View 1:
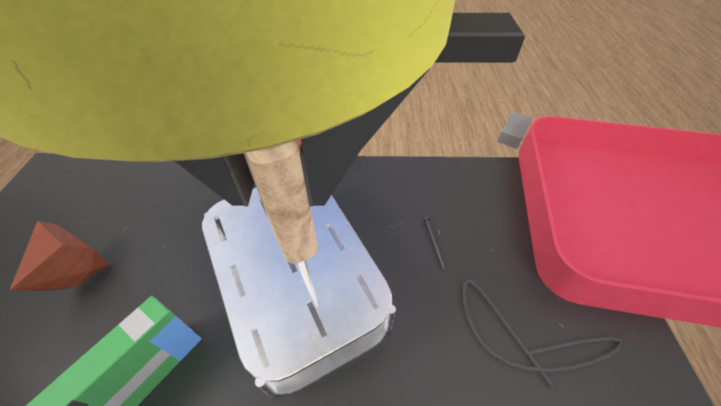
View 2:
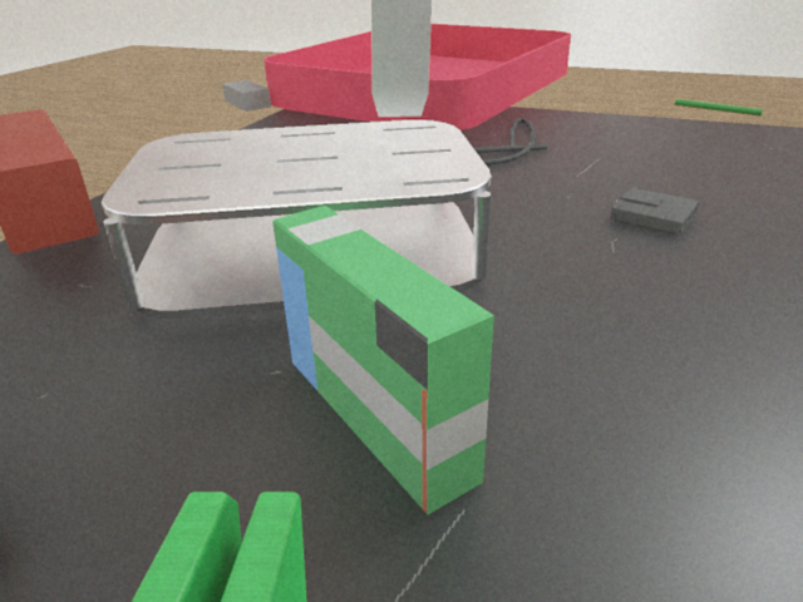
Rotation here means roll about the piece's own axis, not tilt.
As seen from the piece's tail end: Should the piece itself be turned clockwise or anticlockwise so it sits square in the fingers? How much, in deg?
Clockwise, 28°
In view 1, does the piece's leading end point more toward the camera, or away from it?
Away
